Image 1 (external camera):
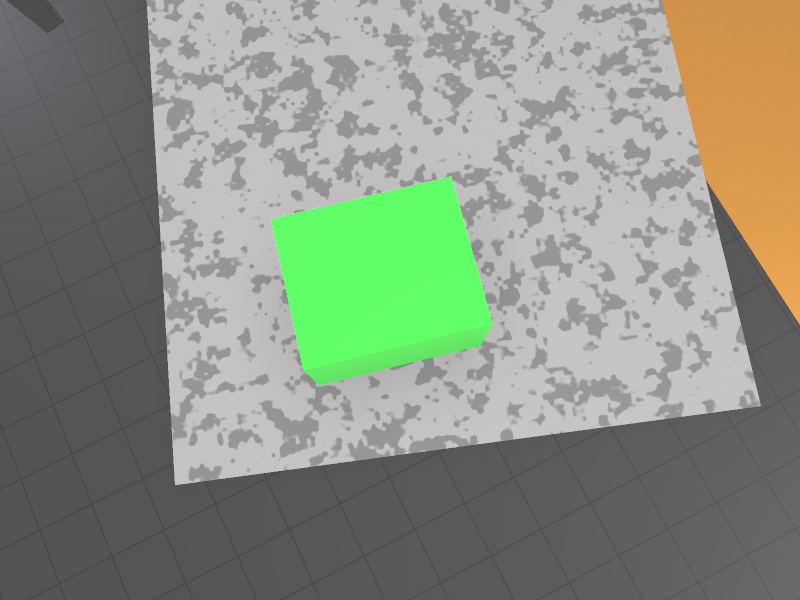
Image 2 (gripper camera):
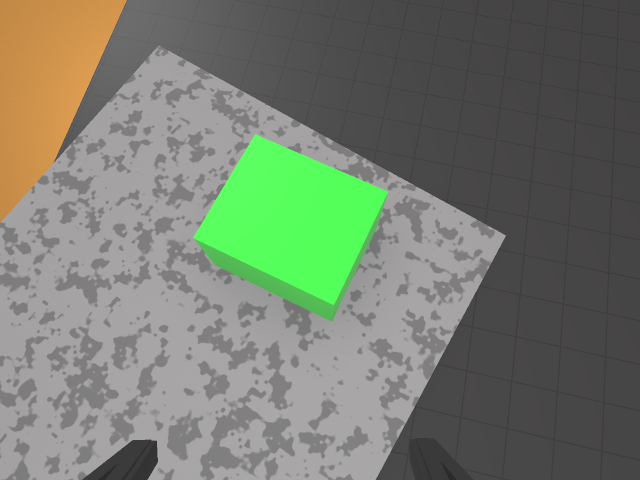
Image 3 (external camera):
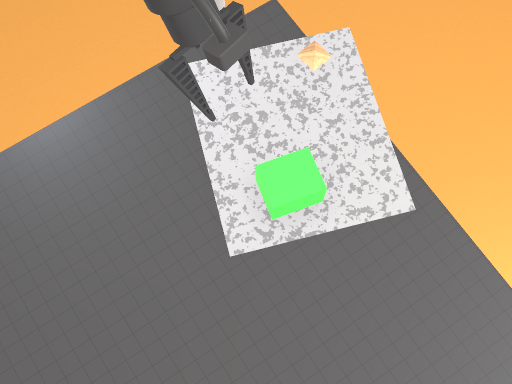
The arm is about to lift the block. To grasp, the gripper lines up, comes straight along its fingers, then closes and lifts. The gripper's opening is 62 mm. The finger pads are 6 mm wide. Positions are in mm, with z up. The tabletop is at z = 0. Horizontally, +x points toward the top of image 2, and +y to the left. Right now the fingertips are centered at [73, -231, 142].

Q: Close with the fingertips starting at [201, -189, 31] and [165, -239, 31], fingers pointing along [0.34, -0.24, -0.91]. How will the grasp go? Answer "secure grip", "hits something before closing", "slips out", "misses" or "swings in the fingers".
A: hits something before closing
